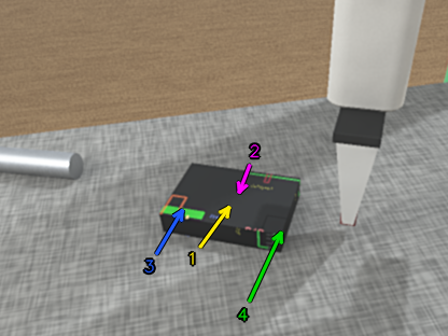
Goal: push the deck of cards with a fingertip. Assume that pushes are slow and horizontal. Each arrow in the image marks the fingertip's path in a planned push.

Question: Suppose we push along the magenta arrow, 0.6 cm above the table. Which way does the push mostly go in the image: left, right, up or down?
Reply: down

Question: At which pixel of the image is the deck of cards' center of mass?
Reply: [233, 204]

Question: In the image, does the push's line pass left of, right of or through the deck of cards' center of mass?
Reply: Through it

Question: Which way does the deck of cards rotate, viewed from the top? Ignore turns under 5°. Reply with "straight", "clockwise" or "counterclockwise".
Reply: straight
